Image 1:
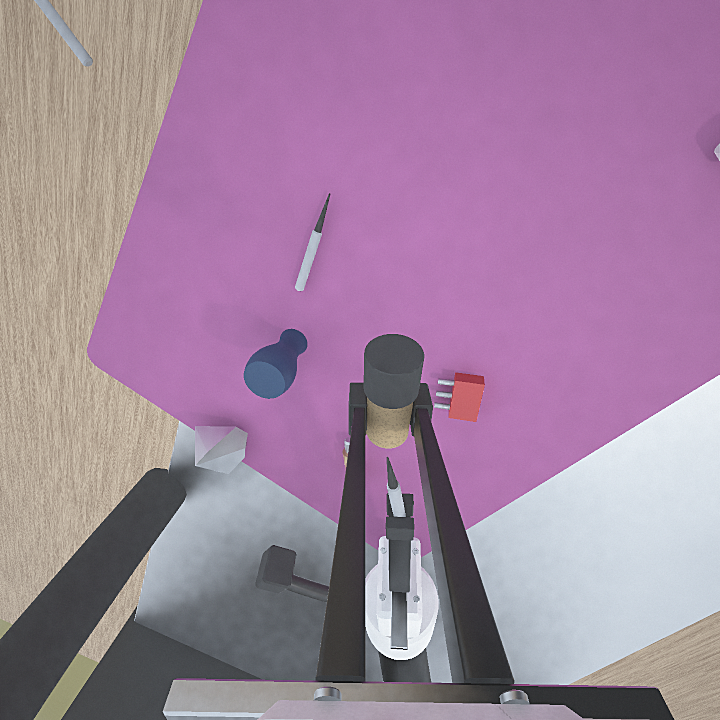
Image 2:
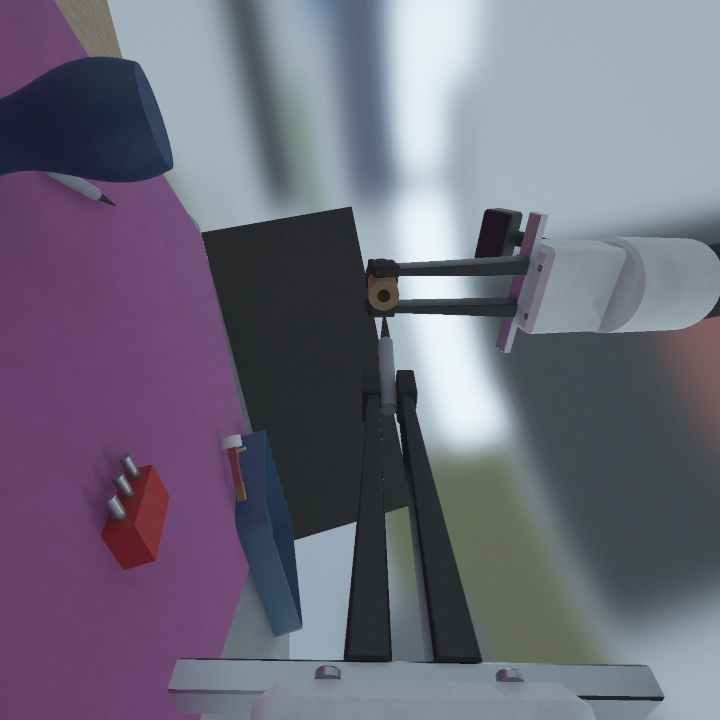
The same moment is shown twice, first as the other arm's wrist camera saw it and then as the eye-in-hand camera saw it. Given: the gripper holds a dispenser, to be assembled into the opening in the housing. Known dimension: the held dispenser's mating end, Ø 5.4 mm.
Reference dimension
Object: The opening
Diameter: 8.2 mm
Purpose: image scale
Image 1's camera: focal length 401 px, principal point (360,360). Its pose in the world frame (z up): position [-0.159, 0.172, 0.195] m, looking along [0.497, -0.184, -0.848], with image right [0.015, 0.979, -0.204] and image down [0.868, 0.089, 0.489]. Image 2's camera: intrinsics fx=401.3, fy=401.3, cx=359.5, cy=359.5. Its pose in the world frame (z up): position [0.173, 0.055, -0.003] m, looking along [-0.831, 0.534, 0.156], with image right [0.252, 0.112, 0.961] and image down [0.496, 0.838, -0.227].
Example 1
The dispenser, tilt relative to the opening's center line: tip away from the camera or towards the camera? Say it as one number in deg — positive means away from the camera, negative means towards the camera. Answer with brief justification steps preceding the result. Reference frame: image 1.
Tip at (387,457)
50 mm back along its center line: (397,503)
If it were straight, that would be at (382,504)
The difference has a component of 2.1 px away from the camera
At about 1.67 px/mm, that's 2.1 / 1.67 = 1.3 mm
Its tail end leans asin(1.3 / 50) = 1° that way, so its tip points towards the camera
=> -1
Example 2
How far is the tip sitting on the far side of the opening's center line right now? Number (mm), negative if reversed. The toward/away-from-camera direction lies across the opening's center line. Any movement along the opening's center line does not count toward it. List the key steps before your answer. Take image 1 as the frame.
Image 1: tip at (387,457), opening at (387,430)
Image 2: tip at (384,312), opening at (383,296)
Let g be the gap along the axis, d the offset away from image 1's camera, and s the offset to the right in image 1
s ≈ 1.3 mm
In image 1 it looks 13.0 mm out along the axis: 0.58 g - 0.81 d = 13.0
In image 2 it looks -1.1 mm across the axis (right is positive): -0.99 d - 0.12 s = -1.1
Solving: g = 23.7 mm, d = 1.0 mm
=> 1.0
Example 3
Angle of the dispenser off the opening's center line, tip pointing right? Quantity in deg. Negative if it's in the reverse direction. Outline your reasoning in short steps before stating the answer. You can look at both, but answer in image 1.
Tip at (387,457)
50 mm back along its center line: (397,503)
If it were straight, that would be at (382,504)
The difference has a component of 14.3 px right
At about 1.76 px/mm, that's 14.3 / 1.76 = 8.1 mm
Its tail end leans asin(8.1 / 50) = 9° that way, so its tip points left
=> -9
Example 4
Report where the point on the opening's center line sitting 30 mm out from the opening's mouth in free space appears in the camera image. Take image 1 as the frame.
(384,465)
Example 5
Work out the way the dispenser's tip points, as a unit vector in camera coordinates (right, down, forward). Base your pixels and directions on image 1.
[-0.16, -0.70, -0.70]
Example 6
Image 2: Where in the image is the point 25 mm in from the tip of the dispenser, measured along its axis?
(385,338)
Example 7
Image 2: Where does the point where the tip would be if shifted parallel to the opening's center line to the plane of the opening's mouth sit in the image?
(382,298)
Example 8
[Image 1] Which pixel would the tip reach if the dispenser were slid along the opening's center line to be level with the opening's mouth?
(390,428)
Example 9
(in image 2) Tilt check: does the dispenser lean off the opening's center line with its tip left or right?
Right
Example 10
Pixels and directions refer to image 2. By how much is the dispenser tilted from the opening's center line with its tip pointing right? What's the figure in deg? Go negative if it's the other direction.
2
